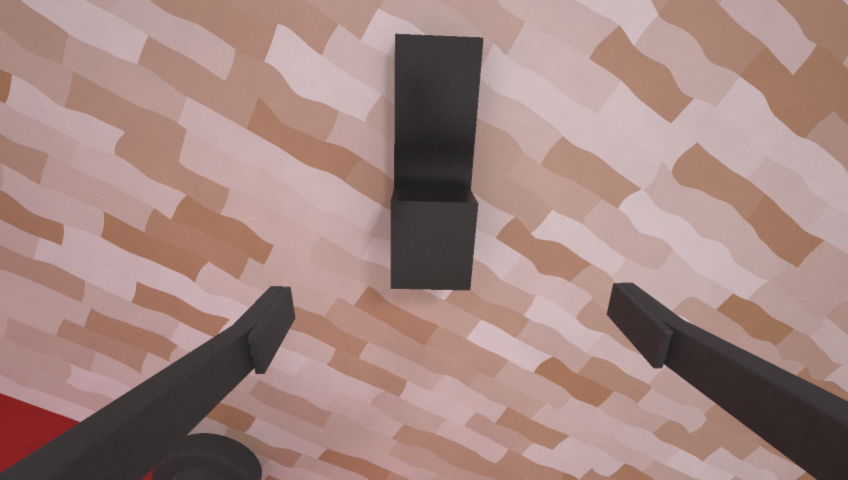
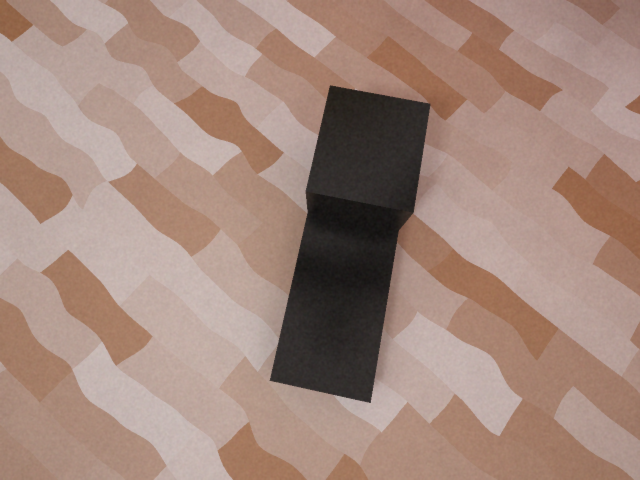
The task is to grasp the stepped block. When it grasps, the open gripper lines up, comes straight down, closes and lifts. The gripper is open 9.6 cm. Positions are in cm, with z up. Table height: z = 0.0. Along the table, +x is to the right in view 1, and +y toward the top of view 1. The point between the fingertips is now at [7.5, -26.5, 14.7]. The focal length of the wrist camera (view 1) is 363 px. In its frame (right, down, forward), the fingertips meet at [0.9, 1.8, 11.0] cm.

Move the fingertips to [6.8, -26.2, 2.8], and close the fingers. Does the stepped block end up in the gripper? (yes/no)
yes

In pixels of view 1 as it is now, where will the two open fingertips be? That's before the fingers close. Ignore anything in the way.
[343, 196] and [502, 195]

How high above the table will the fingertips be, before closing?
2.8 cm

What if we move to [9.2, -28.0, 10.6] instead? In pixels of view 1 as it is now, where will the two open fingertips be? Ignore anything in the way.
[370, 283] and [595, 280]

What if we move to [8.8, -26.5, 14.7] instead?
[337, 301] and [651, 298]

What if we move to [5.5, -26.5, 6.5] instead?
[305, 218] and [492, 217]

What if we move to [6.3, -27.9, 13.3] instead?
[276, 316] and [547, 313]
